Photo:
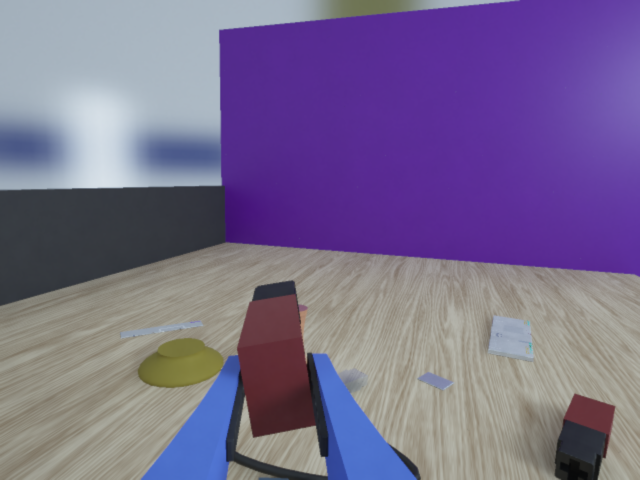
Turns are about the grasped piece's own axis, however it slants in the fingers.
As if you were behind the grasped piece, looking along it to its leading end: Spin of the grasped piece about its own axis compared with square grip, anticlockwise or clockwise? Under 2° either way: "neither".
anticlockwise
